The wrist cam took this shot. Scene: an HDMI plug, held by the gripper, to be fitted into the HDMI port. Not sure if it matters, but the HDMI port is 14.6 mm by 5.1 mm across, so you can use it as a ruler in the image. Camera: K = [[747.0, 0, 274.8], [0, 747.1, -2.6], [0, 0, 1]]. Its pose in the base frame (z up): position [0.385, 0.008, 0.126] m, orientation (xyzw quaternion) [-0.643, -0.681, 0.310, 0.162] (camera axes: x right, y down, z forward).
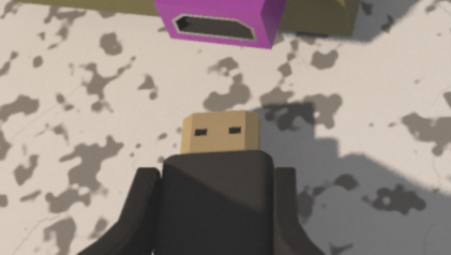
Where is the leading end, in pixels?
(221, 116)
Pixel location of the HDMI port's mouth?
(213, 26)
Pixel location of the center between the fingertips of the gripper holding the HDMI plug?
(217, 190)
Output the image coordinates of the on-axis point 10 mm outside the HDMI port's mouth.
(195, 73)
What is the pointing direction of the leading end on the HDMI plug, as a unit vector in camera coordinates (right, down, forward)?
[0.00, -0.77, 0.64]
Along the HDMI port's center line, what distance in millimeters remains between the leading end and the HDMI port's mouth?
10 mm
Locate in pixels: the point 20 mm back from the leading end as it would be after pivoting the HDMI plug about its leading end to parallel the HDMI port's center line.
(186, 219)
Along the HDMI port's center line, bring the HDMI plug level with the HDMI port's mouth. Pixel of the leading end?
(237, 69)
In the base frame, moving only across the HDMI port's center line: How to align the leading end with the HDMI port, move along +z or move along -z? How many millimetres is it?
+z, 14 mm
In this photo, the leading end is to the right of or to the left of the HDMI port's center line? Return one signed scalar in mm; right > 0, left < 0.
7
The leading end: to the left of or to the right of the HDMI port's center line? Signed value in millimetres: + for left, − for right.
-7
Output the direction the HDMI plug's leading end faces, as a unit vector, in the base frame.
[-0.99, -0.12, 0.01]
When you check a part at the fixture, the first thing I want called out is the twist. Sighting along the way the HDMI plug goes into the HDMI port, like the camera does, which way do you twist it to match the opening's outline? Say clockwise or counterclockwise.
counterclockwise
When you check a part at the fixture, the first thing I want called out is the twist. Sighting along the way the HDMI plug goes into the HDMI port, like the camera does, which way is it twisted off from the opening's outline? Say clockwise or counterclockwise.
clockwise
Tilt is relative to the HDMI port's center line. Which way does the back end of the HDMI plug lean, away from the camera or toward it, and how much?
Toward the camera, 6 degrees.
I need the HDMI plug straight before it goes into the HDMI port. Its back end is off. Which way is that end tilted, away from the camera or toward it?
Toward the camera.
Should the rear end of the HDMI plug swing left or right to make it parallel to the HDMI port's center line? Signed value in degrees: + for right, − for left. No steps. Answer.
-14
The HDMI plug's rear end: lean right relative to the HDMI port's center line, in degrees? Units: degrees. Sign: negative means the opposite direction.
14
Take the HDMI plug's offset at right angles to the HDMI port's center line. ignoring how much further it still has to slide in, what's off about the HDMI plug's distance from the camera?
it's too far
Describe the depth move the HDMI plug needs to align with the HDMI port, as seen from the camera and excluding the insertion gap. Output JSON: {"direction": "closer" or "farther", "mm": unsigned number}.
{"direction": "closer", "mm": 12}
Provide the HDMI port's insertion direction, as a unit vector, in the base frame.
[-0.99, 0.14, 0.00]
